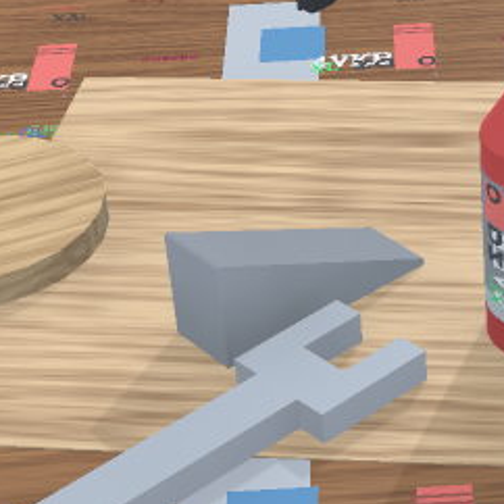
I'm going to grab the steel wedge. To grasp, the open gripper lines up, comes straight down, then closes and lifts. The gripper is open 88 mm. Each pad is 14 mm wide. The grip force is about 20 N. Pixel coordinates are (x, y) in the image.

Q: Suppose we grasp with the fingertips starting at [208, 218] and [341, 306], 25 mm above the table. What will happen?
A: It's held firmly, and lifts cleanly.
